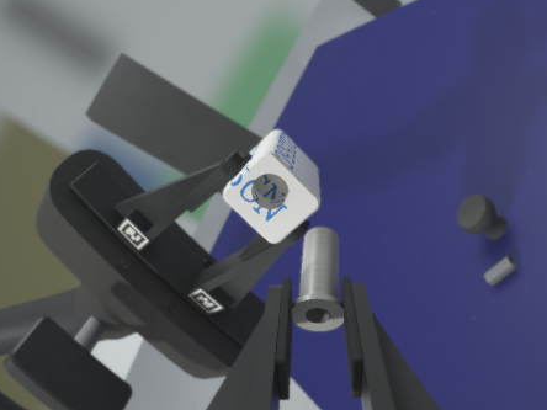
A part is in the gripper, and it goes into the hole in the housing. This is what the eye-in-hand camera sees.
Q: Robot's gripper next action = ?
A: Swing the part's tail end 18° to the near side, pivoting on its tip. Shift the part 19.5 mm left and 13.7 mm to the near side. Then slide it straight in.
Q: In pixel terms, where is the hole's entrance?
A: x=270, y=191
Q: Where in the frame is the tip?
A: x=321, y=239
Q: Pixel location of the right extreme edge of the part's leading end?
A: x=338, y=241
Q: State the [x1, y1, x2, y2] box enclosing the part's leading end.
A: [304, 227, 338, 251]
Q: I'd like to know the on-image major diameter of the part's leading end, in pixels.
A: 34 px
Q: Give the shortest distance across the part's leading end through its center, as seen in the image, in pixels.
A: 25 px
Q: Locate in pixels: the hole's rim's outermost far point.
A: x=268, y=209
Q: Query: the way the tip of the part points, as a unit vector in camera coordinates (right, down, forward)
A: [0.02, -0.48, 0.88]
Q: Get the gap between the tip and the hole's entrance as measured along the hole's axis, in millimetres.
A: 6.8 mm
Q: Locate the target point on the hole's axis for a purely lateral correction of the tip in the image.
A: x=268, y=198
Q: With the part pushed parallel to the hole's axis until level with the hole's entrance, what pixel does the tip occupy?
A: x=321, y=231
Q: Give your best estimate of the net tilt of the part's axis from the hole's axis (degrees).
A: 18°
